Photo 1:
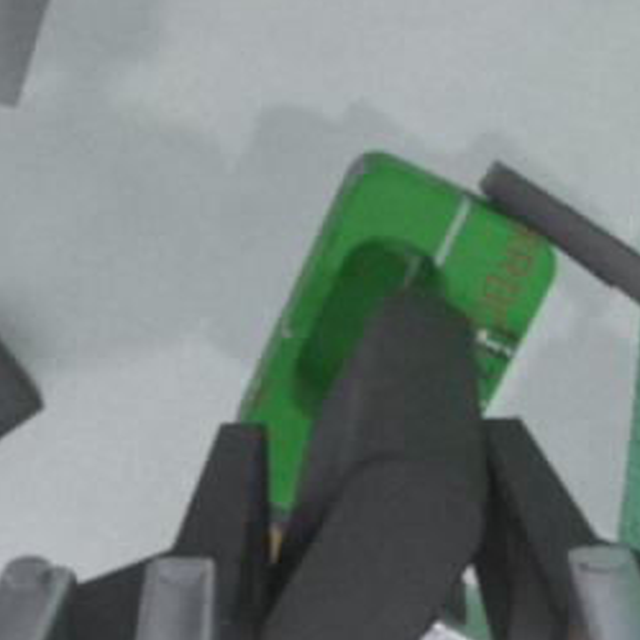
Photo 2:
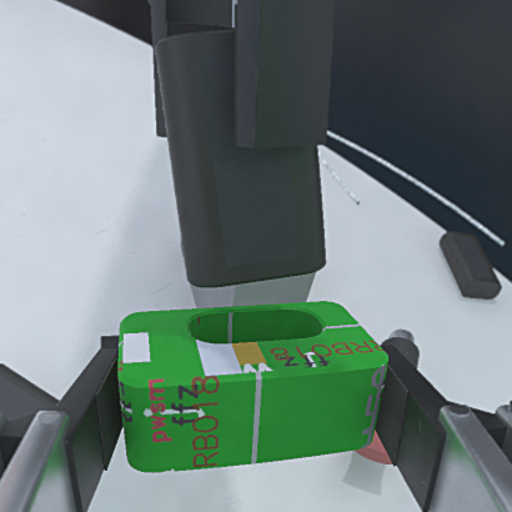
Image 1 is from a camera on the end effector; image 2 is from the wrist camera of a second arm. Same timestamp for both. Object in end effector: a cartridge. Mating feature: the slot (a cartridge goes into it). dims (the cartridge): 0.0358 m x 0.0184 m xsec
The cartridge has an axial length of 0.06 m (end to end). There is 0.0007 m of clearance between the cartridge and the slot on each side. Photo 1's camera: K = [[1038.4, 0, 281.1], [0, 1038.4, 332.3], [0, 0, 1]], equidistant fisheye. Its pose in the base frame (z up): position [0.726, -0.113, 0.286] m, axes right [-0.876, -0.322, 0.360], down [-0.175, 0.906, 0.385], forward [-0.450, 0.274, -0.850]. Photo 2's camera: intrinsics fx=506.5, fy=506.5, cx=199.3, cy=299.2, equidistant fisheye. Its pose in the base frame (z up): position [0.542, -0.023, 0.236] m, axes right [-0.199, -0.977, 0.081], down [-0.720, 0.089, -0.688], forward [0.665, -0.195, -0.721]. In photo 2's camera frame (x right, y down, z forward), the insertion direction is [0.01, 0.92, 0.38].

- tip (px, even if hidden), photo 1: [391, 386]
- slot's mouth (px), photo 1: [367, 338]
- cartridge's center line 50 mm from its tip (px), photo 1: [373, 543]
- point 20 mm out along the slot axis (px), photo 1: [373, 373]
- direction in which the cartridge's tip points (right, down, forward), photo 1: [0.14, -0.35, 0.93]
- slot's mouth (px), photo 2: [256, 323]
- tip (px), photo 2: [256, 271]
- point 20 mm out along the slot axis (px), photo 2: [259, 254]
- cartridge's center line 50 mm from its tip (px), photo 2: [234, 73]
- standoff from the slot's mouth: 16.9 mm
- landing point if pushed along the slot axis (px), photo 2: [254, 330]
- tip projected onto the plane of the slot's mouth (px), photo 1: [385, 355]

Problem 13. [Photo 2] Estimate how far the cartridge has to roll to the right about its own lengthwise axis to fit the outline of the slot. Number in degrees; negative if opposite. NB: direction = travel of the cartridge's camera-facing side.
+2

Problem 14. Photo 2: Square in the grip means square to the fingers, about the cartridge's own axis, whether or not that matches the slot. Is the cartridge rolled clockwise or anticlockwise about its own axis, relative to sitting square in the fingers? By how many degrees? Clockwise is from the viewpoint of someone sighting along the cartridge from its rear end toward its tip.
clockwise, 27°

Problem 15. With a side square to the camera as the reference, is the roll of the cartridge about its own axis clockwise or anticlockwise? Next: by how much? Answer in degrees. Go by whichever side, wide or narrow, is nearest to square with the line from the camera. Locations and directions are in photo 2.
anticlockwise, 10°

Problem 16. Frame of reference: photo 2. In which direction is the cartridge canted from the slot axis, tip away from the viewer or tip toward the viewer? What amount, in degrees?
toward, 2°

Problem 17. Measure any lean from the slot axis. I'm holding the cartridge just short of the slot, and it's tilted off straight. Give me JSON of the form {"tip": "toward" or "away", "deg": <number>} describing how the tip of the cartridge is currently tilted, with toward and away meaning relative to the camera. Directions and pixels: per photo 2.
{"tip": "toward", "deg": 2}

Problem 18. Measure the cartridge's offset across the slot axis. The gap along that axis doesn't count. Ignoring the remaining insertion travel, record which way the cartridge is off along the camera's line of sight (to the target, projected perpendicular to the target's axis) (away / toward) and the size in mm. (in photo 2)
Toward, 4.6 mm

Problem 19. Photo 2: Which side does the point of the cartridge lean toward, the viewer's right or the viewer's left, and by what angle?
The viewer's right, 7°

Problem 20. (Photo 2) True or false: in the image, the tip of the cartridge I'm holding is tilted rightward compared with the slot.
True

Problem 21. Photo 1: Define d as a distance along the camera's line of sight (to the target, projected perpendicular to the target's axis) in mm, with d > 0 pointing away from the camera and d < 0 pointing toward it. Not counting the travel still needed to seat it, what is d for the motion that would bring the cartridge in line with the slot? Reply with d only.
-3.9
